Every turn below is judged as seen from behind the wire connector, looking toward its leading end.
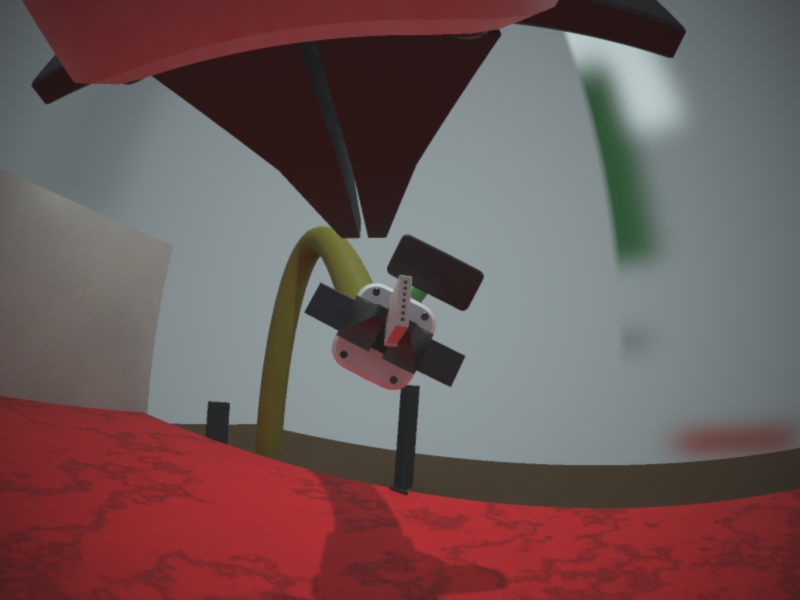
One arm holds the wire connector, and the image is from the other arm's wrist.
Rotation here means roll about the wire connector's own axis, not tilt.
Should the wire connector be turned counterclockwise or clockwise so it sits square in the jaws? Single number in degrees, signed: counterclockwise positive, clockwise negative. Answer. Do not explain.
20.7

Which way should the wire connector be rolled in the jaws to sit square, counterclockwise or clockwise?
Counterclockwise
